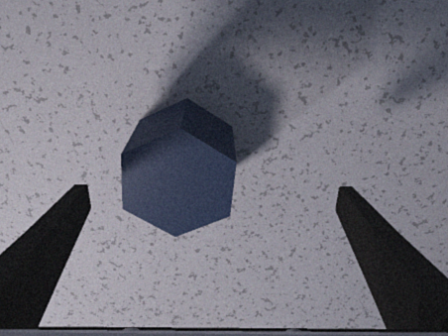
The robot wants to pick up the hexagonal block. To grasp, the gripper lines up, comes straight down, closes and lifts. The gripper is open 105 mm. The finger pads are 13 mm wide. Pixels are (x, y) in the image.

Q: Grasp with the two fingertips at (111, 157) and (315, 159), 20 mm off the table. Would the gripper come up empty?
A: No
